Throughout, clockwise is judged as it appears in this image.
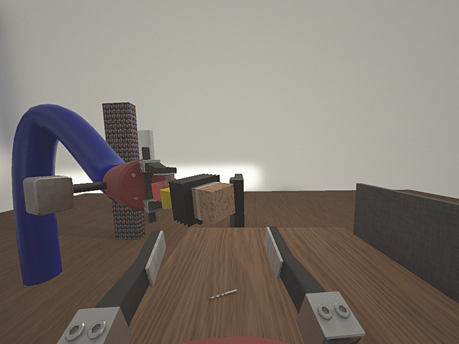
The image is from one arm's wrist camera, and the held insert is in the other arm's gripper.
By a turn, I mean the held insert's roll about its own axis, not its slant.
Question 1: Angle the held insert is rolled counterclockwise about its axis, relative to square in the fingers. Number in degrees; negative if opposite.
5
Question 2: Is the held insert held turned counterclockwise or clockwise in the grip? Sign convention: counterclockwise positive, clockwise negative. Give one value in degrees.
5
